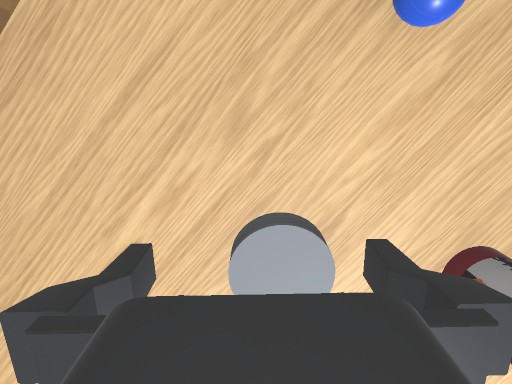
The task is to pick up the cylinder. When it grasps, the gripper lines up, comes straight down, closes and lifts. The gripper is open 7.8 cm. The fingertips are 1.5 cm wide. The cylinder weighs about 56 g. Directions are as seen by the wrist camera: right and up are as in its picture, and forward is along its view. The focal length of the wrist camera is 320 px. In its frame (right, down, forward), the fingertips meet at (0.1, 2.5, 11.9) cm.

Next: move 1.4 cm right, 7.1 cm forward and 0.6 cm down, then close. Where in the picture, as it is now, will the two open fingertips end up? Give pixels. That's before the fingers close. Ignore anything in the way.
(215, 246) and (346, 243)

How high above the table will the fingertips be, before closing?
1.2 cm

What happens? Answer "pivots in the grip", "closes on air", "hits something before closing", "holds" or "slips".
holds

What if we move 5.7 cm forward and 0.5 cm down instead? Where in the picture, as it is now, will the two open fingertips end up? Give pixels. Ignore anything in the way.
(187, 249) and (329, 246)

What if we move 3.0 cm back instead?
(119, 285) and (401, 280)

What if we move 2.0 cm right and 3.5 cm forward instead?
(217, 246) and (380, 243)

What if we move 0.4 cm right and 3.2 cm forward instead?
(184, 247) and (350, 244)

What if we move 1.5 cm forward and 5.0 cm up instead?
(165, 135) and (352, 131)

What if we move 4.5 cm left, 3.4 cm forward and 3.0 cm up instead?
(84, 183) and (246, 180)

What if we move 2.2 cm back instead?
(131, 277) and (388, 272)
